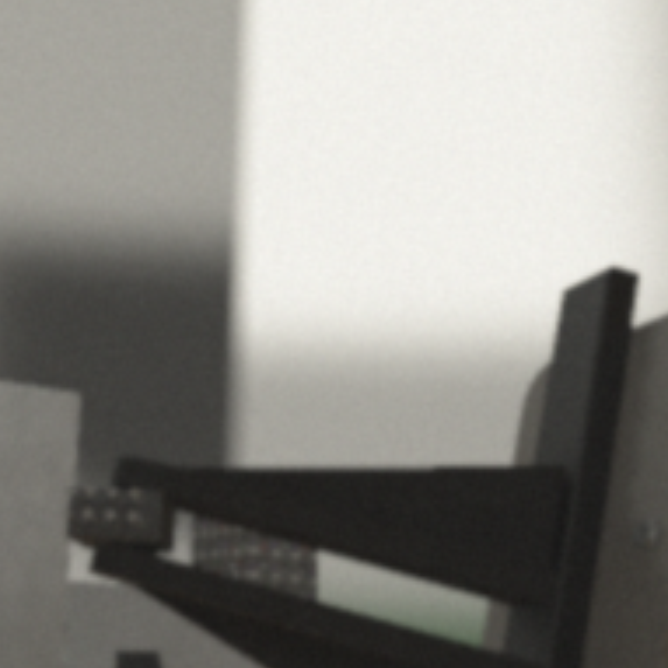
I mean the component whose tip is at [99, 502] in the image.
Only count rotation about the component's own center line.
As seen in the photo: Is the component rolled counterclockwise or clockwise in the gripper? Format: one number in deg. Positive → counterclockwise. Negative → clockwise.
9
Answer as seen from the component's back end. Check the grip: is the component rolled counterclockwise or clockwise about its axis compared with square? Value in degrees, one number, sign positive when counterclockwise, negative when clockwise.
-9
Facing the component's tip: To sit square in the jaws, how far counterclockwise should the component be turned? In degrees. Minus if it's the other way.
-9
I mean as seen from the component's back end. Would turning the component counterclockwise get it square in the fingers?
yes
